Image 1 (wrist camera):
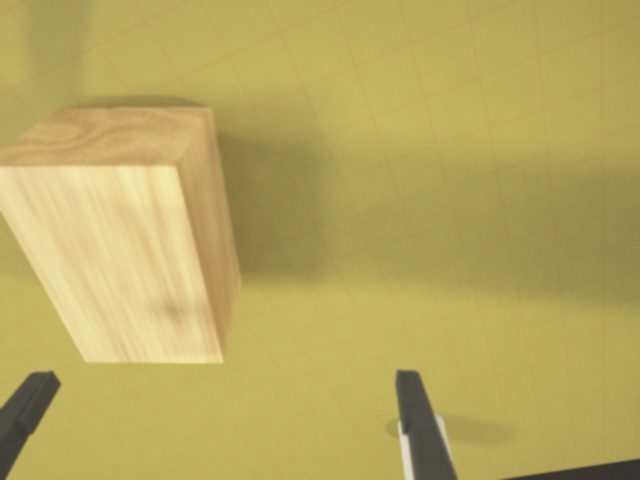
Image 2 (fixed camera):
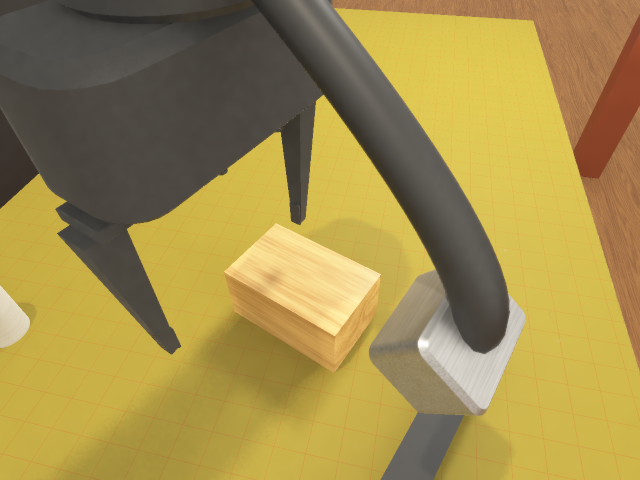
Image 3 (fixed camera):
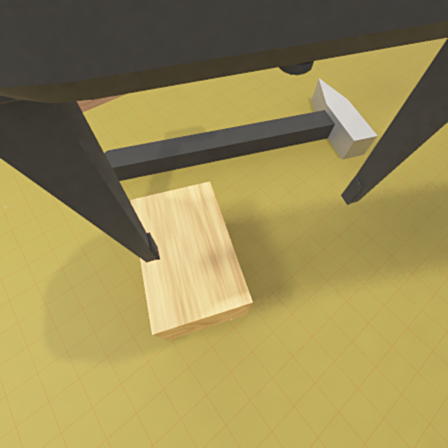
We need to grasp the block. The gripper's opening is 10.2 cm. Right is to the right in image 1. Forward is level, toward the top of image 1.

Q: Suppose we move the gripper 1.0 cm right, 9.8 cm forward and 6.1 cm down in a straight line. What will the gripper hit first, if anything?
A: The block
